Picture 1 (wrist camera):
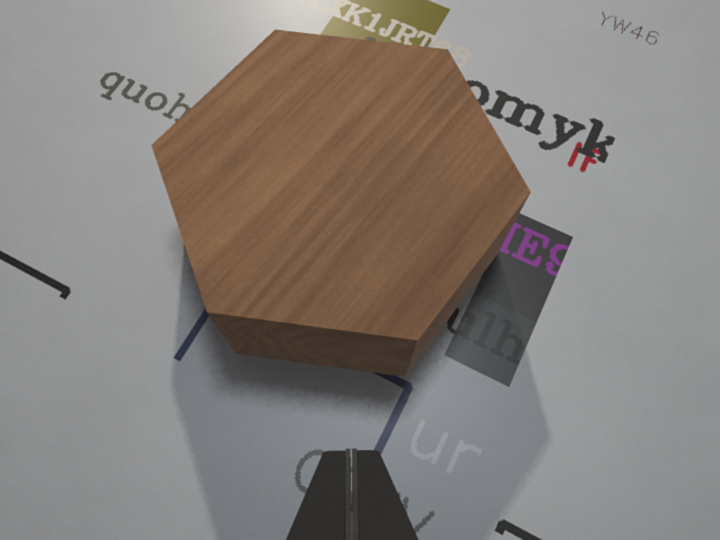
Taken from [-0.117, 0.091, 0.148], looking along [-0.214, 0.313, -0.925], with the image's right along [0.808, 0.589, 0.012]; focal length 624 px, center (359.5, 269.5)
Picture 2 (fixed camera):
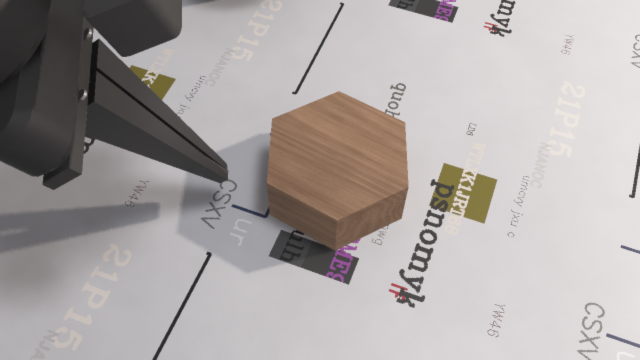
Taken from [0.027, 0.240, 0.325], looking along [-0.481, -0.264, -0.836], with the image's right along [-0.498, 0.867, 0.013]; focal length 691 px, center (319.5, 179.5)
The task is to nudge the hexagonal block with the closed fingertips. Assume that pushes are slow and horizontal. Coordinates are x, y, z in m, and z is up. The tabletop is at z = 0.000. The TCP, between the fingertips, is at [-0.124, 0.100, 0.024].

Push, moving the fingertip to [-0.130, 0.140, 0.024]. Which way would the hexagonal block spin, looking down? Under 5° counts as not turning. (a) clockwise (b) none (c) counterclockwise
c
